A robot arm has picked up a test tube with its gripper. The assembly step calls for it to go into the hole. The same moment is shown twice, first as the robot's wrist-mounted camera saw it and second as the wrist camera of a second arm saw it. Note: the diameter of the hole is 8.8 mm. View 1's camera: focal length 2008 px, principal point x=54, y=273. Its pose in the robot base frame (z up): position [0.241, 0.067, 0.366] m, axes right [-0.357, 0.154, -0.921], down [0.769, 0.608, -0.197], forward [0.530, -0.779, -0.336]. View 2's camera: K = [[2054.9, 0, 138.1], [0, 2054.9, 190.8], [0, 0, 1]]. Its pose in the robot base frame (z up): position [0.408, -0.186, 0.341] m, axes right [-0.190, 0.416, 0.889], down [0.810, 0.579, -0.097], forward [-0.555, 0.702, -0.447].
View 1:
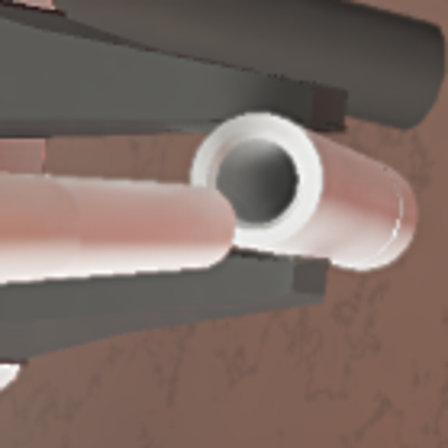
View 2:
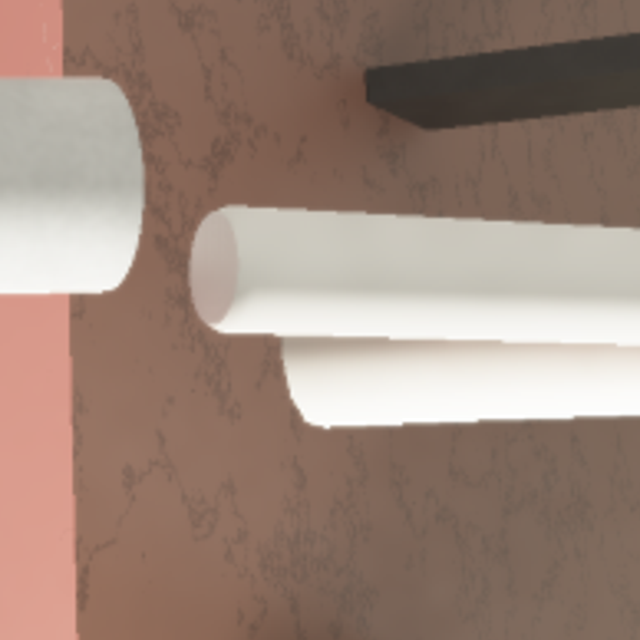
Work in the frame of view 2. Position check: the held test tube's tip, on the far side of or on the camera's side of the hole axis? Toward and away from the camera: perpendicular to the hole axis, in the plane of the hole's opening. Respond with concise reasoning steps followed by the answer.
View 2: tip at x=213, y=268, hole at x=101, y=184
View 1: tip at x=199, y=226, hole at x=255, y=180
Let g be the gap along the axis, d the offset away from view 2's camera, and s the offset downward in view 2
s ≈ 5.5 mm
In view 2 it looks 7.1 mm out along the axis: 0.93 g - 0.37 d + 0.01 s = 7.1
In view 1 it looks 3.9 mm out along the axis: 0.27 g - 0.95 d - 0.18 s = 3.9
Solving: g = 6.2 mm, d = -3.4 mm
So: camera's side
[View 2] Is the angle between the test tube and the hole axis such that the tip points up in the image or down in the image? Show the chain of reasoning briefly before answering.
Tip at x=213, y=268
30 mm back along its center line: x=604, y=285
If it were straight, that would be at x=605, y=258
The difference has a component of 27.1 px down in the image
At about 14.42 px/mm, that's 27.1 / 14.42 = 1.9 mm
Its back end leans asin(1.9 / 30) = 4° that way, so its tip points up in the image
So: up
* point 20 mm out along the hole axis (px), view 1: x=199, y=162
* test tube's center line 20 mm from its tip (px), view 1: x=135, y=226
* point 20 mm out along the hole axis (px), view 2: x=375, y=182
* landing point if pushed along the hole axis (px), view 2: x=123, y=271
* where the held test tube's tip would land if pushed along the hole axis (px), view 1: x=216, y=229
